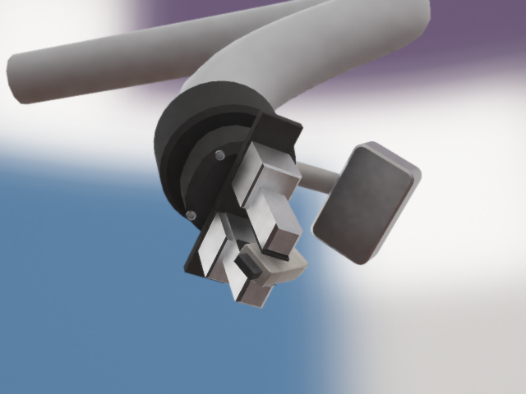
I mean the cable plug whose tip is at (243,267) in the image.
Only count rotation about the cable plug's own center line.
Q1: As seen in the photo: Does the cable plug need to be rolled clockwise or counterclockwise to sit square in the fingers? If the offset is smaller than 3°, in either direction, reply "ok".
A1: counterclockwise
